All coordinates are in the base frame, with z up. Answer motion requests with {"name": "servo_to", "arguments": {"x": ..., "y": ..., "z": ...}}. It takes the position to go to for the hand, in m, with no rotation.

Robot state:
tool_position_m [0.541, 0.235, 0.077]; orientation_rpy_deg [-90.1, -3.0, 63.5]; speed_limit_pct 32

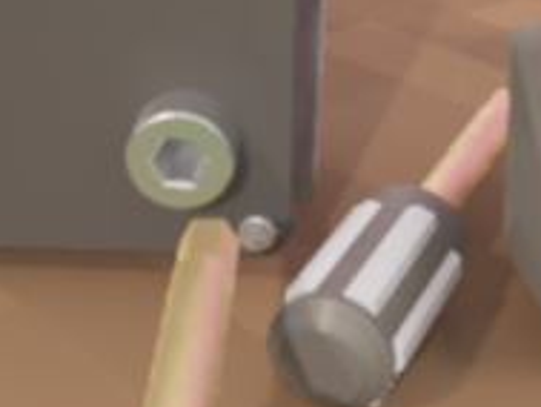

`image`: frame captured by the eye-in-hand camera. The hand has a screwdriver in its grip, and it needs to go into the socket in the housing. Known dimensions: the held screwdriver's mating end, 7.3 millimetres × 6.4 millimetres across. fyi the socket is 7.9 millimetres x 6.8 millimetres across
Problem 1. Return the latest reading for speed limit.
32%
